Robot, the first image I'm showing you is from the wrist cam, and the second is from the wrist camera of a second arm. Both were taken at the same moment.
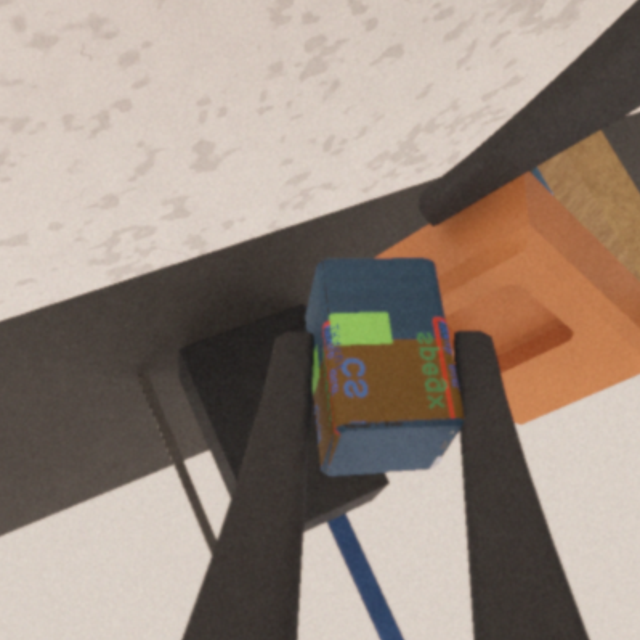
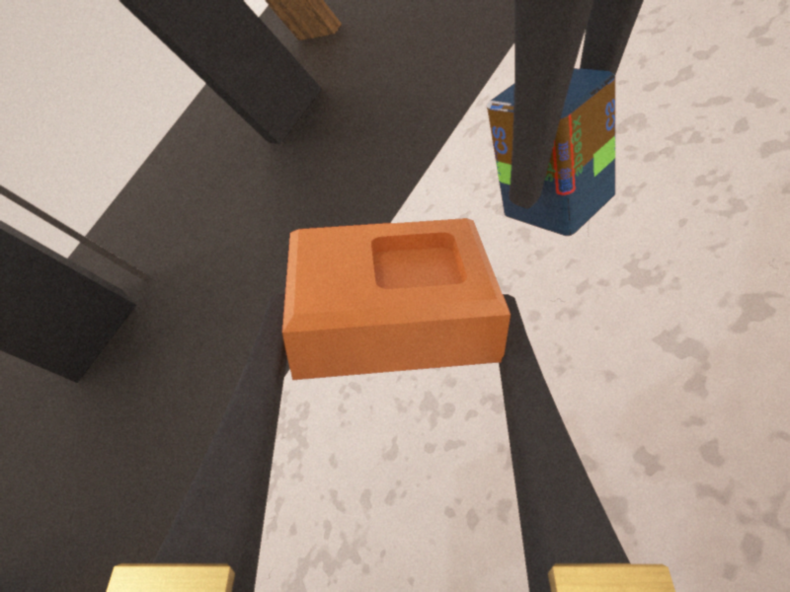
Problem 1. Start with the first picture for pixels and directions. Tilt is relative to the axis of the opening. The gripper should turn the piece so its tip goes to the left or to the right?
So the tip goes to the right.

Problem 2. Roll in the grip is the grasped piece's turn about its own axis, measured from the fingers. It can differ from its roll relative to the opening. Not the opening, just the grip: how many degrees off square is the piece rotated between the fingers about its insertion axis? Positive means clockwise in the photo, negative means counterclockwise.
11.2°

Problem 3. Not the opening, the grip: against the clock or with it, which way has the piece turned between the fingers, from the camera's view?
with

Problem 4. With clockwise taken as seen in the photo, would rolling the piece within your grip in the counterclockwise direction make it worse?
No

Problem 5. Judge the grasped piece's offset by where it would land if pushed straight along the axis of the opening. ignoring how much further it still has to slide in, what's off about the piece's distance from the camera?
it's too close

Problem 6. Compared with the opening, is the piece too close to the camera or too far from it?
Too close

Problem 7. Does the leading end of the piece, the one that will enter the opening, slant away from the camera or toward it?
toward

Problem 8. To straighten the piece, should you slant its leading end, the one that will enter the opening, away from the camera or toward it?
away

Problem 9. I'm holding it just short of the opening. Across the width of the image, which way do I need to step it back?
To the right.

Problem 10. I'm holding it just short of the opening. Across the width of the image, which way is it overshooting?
To the left.
